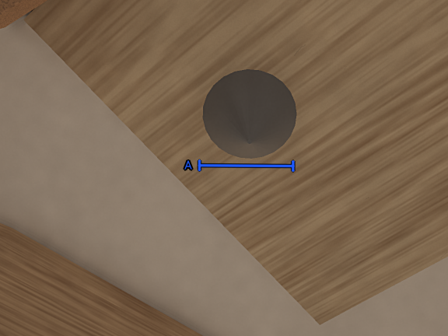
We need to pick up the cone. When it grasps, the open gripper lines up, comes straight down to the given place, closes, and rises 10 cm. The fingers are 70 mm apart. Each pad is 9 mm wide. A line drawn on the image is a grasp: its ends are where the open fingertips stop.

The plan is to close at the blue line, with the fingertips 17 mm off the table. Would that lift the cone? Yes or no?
No
